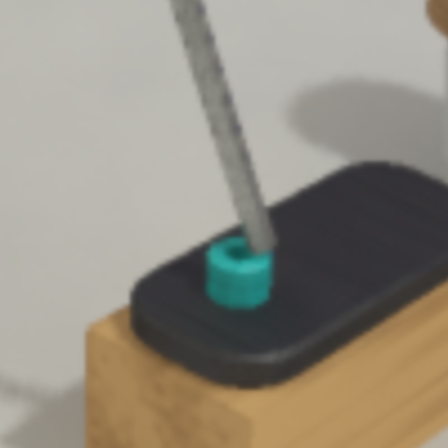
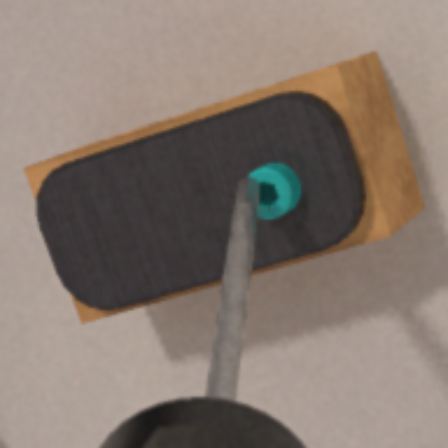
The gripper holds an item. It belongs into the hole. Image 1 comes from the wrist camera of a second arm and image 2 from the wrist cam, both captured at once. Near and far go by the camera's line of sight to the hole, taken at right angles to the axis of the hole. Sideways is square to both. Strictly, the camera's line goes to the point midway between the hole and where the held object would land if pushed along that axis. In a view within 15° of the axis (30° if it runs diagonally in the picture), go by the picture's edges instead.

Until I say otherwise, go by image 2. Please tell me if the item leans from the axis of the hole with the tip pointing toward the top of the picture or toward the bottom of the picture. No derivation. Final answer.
up
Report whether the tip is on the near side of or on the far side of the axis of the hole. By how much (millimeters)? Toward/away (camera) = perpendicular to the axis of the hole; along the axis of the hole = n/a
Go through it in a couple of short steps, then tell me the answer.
Image 2: tip at (249, 186), hole at (265, 194)
Image 1: tip at (262, 247), hole at (240, 252)
Let g be the gap along the axis, d the offset away from image 2's camera, and s the offset downward in image 2
s ≈ -1.9 mm
In image 2 it looks 1.4 mm out along the axis: 0.36 g + 0.93 d + 0.01 s = 1.4
In image 1 it looks 0.6 mm out along the axis: 0.85 g + 0.46 d + 0.25 s = 0.6
Solving: g = 0.6 mm, d = 1.3 mm
Answer: far side, 1.3 mm
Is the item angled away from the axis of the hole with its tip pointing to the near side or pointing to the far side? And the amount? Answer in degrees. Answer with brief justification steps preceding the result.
Tip at (249, 186)
50 mm back along its center line: (226, 354)
If it were straight, that would be at (88, 273)
The difference has a component of 68.1 px to the near side
At about 8.88 px/mm, that's 68.1 / 8.88 = 7.7 mm
Its tail end leans asin(7.7 / 50) = 9° that way, so its tip points to the far side
Answer: far side, 9°
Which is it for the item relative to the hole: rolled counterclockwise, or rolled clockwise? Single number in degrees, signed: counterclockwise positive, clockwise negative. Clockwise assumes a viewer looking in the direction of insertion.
-21
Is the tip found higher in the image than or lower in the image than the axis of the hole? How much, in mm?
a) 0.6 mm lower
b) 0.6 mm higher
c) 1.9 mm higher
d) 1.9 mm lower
c
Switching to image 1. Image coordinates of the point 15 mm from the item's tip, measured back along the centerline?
(223, 121)
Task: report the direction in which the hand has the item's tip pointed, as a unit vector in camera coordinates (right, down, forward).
[0.24, 0.77, 0.59]
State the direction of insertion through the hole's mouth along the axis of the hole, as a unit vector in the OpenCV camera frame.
[-0.08, 0.79, 0.61]
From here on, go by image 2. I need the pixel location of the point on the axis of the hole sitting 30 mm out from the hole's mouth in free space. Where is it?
(181, 242)
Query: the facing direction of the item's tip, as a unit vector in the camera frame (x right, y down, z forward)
[-0.03, -0.50, 0.86]
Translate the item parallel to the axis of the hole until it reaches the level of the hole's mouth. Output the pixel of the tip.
(250, 185)
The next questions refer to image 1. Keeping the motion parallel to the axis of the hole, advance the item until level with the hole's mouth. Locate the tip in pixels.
(262, 252)
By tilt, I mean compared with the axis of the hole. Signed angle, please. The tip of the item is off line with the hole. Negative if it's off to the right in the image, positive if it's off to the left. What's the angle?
-18°
